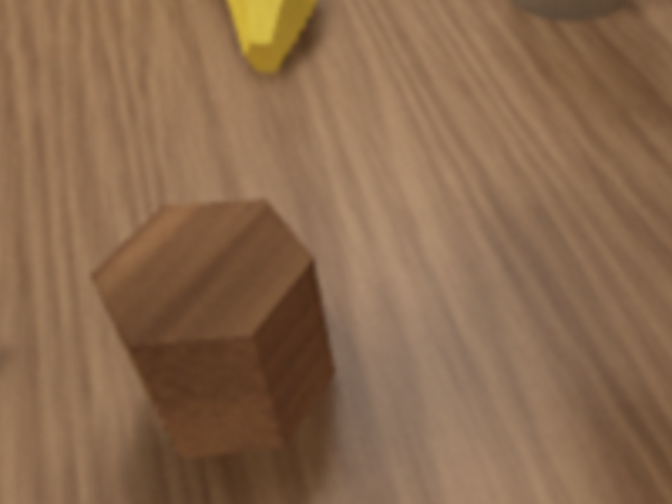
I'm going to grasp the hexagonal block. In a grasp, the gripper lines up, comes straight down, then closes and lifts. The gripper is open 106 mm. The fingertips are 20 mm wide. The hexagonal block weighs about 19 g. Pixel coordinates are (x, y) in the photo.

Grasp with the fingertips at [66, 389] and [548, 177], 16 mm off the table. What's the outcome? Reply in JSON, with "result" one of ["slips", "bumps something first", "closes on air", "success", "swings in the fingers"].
{"result": "success"}
